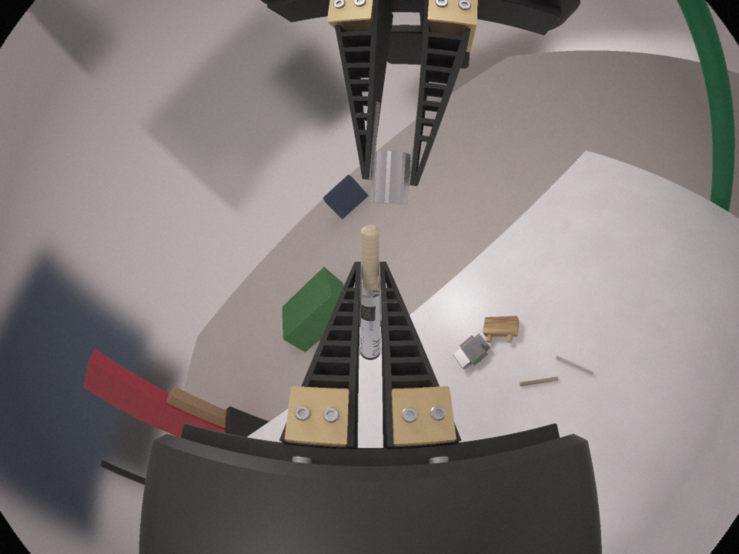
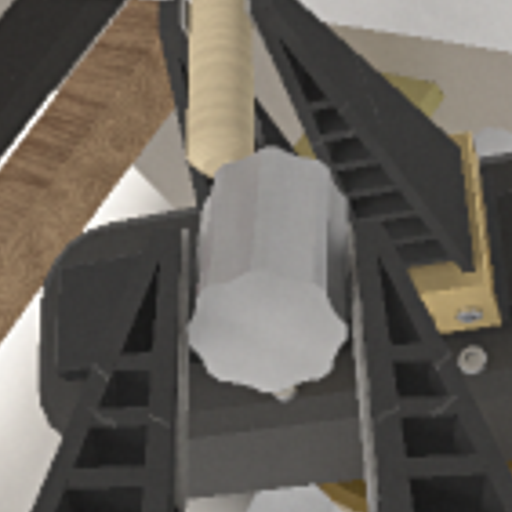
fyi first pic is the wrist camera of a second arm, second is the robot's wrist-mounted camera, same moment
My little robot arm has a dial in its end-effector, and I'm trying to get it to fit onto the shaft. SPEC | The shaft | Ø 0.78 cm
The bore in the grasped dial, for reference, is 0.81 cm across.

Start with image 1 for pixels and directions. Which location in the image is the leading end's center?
[389, 202]

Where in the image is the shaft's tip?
[370, 227]

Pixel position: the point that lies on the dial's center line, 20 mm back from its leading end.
[391, 154]

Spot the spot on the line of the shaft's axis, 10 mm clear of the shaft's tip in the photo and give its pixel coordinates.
[370, 205]

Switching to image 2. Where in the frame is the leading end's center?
[275, 206]

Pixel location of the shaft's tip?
[220, 167]

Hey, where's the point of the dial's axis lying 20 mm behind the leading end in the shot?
[265, 330]

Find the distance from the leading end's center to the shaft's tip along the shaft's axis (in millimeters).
9 mm

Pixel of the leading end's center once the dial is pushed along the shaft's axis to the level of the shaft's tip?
[273, 135]

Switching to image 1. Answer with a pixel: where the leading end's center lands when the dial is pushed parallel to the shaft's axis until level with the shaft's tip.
[388, 222]

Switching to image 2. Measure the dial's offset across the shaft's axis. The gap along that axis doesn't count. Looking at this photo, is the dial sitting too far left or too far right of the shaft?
It's sitting too far right.

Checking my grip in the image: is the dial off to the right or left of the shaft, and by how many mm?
Right, 6 mm

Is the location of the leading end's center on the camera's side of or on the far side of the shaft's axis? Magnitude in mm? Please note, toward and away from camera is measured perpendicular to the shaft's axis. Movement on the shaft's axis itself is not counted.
Camera's side, 6 mm

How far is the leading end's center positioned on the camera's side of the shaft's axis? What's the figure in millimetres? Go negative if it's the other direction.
6

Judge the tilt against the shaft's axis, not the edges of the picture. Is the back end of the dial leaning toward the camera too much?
Yes

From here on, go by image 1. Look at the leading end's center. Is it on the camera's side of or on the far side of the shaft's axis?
Far side
